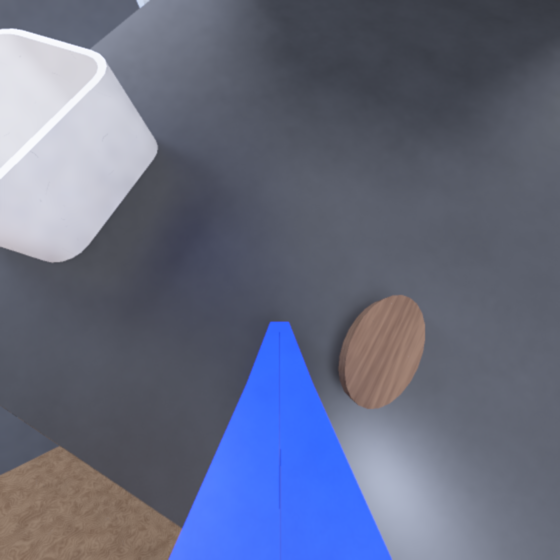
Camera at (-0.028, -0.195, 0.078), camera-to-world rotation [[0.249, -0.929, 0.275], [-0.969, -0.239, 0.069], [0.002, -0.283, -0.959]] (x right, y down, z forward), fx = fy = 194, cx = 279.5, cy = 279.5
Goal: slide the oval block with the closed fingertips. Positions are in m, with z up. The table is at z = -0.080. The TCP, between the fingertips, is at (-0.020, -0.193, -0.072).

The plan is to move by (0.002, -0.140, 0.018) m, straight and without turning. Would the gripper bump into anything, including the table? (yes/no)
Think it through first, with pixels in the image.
Path of the gripper's tip: (279, 326) to (500, 378)
Height above the table: 0.008 m to 0.026 m
After 0.043 m, a finger hits the oval block at (348, 349).
Answer: yes

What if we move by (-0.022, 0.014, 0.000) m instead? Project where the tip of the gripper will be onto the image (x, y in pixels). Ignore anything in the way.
(253, 351)
